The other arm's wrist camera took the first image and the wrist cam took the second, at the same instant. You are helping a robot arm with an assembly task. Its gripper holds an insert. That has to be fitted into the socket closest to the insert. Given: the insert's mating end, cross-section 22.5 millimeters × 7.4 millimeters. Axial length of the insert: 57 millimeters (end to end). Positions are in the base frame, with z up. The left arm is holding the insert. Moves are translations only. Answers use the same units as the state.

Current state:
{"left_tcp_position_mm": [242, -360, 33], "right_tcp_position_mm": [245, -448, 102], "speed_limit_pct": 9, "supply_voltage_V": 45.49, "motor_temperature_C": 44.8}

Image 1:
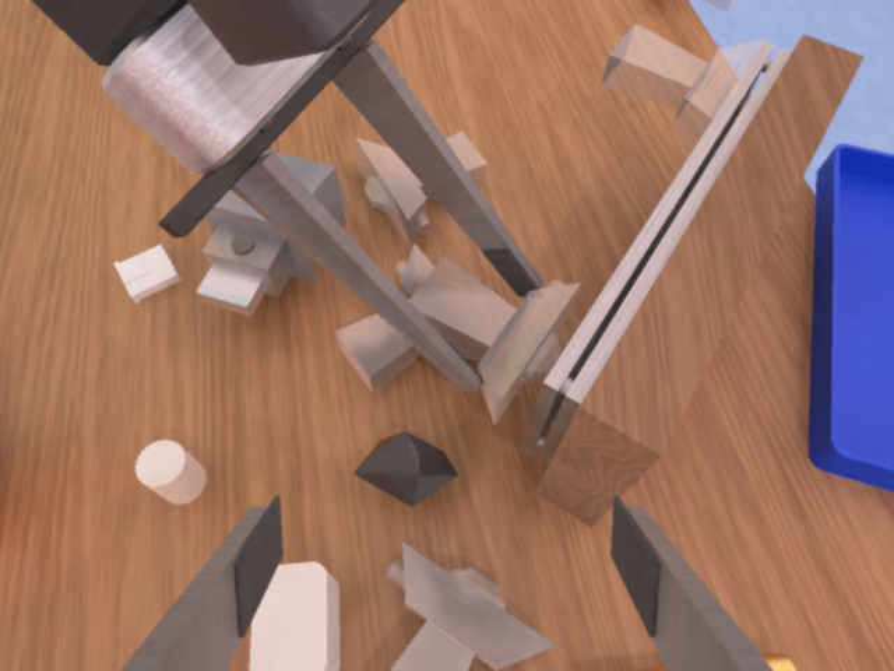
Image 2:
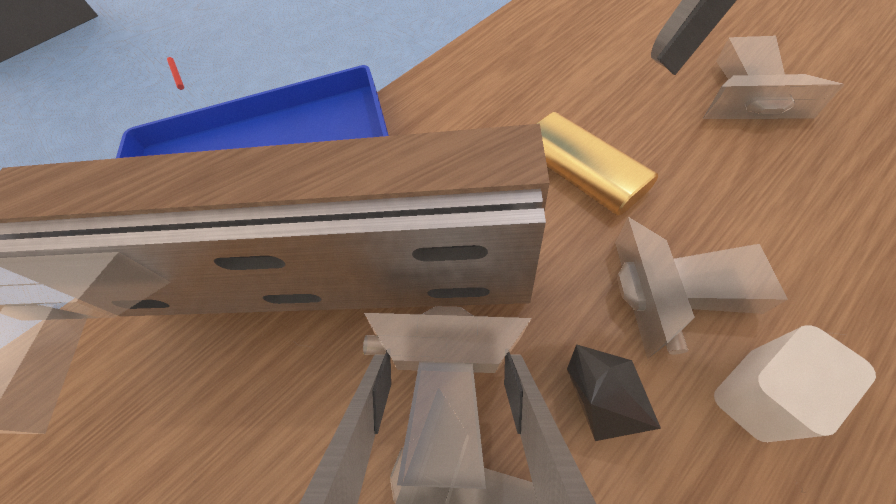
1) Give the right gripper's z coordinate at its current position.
102 mm

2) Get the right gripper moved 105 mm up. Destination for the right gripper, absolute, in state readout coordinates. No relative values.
[245, -448, 207]
